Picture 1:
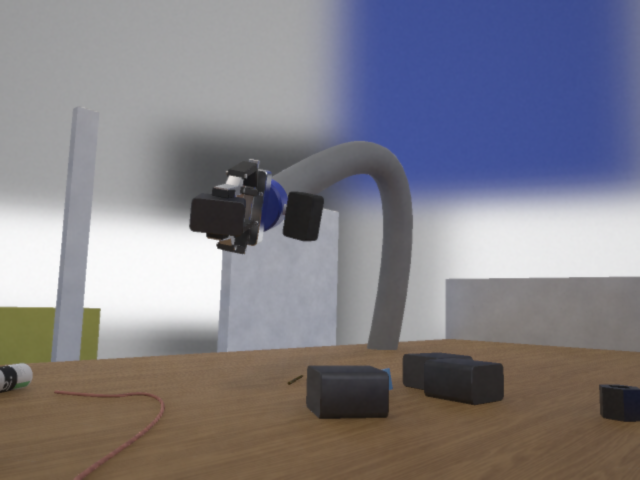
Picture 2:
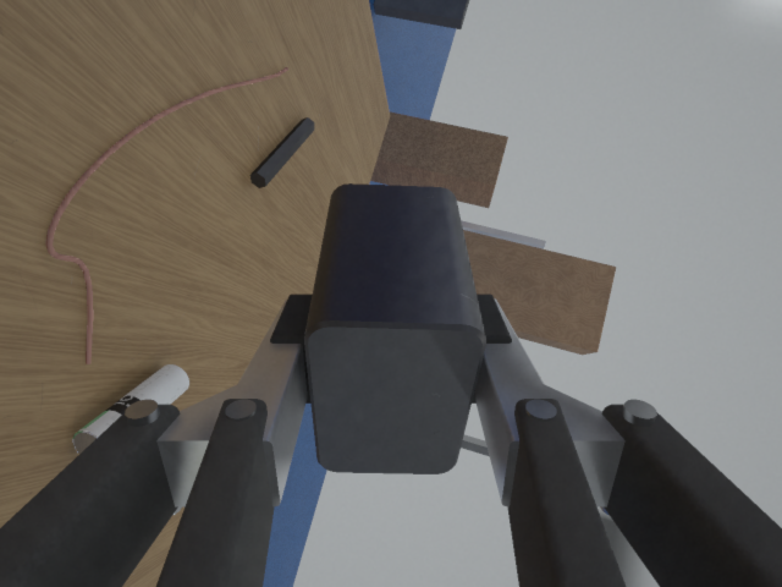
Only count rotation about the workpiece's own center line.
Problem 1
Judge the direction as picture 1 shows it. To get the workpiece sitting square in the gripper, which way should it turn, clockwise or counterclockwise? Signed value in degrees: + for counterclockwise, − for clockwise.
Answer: -2
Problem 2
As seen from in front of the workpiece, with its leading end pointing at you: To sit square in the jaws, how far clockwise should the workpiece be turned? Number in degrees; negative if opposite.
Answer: 2
